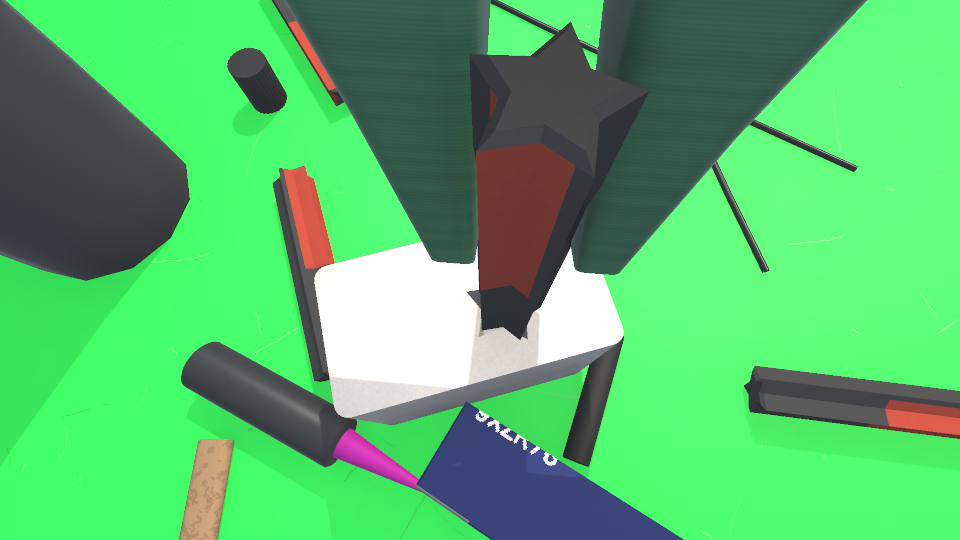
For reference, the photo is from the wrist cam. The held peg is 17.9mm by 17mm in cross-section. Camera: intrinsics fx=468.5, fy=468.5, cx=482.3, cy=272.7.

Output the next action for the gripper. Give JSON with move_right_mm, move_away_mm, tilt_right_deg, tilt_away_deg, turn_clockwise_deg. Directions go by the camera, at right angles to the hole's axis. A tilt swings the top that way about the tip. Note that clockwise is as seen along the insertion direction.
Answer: {"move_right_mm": -1.0, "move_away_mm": 1.4, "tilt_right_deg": -1, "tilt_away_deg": 2, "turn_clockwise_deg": -12}
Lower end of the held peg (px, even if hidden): (507, 310)
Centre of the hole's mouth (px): (504, 305)
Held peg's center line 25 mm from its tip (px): (512, 286)
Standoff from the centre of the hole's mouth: 0 mm
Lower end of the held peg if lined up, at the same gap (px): (504, 305)
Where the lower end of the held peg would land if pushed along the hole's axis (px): (507, 310)
